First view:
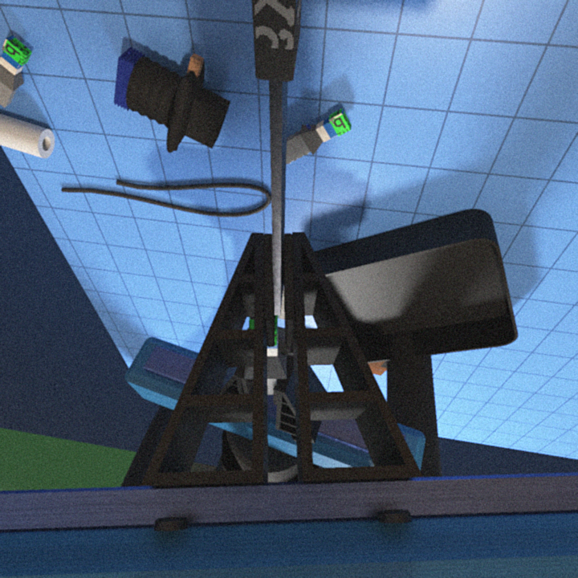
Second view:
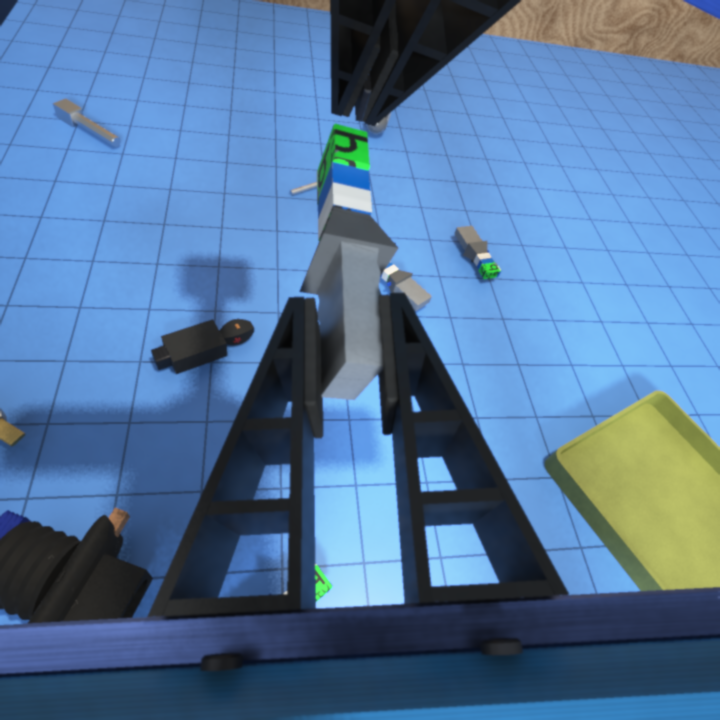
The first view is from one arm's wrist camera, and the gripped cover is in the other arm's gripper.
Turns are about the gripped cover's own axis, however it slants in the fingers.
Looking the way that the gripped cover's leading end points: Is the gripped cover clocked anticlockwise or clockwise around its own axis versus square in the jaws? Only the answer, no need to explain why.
clockwise
